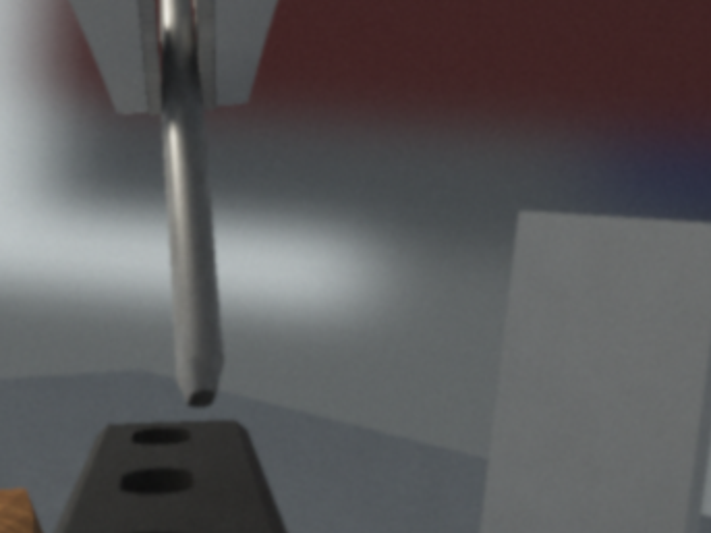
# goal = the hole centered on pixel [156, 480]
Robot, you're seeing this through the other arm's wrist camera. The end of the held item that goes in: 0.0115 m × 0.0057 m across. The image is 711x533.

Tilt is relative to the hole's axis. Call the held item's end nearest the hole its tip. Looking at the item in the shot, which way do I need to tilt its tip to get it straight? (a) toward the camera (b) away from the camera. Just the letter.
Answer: b

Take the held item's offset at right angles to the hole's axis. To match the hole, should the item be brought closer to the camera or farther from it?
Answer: Closer

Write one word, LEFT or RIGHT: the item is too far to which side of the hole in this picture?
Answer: RIGHT
